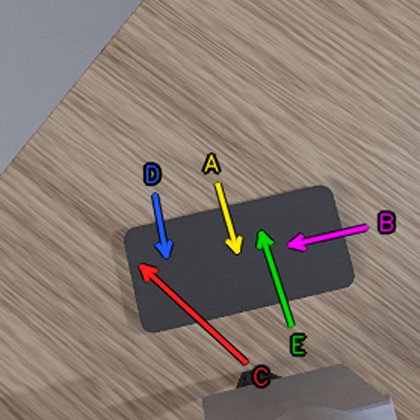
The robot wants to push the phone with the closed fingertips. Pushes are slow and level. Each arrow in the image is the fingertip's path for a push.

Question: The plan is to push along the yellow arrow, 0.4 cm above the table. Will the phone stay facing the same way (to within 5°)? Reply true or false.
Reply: true
